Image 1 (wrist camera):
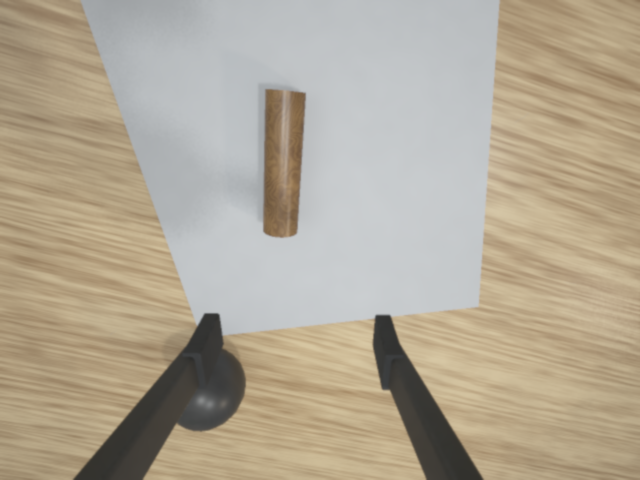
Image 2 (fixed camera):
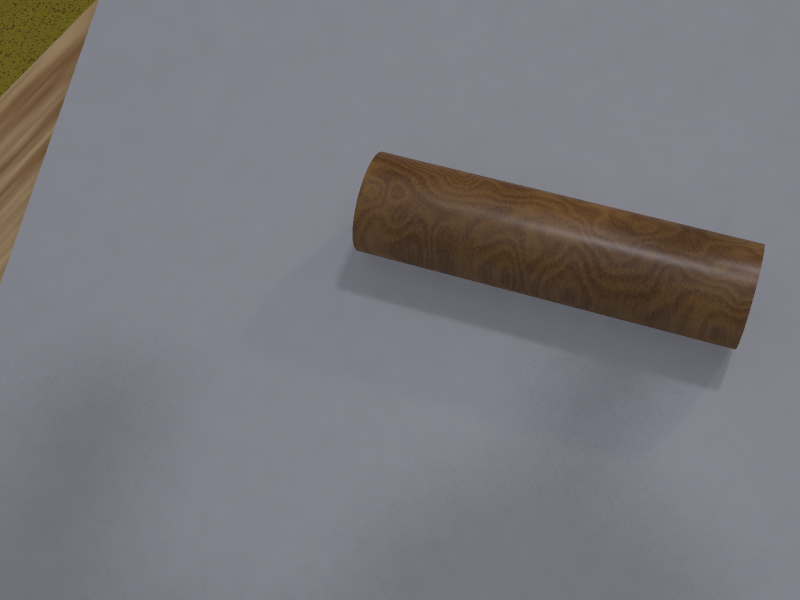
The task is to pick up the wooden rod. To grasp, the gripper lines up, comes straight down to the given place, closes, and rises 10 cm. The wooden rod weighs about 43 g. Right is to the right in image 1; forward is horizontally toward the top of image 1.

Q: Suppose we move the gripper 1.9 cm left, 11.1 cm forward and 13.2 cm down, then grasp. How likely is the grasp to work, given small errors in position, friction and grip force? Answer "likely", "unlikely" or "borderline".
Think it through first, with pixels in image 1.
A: Open fingertips: (229, 86) and (330, 87)
Their height above the table: 0.9 cm
Way in: clear.
The fingers overlap it by 2.0 cm from their tips.
Width at the pads: 2.8 cm
Once gripped, the pads press on it head-on.
Weight: about 43 g
Center of mass: (282, 166), 5.3 cm horizontally from the middle of where it's gripped
The pads can hold that.
Answer: likely

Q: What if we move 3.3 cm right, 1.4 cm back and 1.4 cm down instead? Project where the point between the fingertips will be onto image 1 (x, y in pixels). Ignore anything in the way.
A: (361, 334)

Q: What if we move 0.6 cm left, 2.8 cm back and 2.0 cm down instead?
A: (290, 346)

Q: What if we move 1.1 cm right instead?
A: (320, 329)

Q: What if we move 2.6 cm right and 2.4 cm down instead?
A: (347, 301)

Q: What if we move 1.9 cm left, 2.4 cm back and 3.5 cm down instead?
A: (271, 323)

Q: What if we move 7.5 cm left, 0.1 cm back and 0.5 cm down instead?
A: (148, 325)

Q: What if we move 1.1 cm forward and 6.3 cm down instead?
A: (303, 251)

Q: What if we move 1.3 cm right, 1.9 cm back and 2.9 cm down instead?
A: (324, 323)
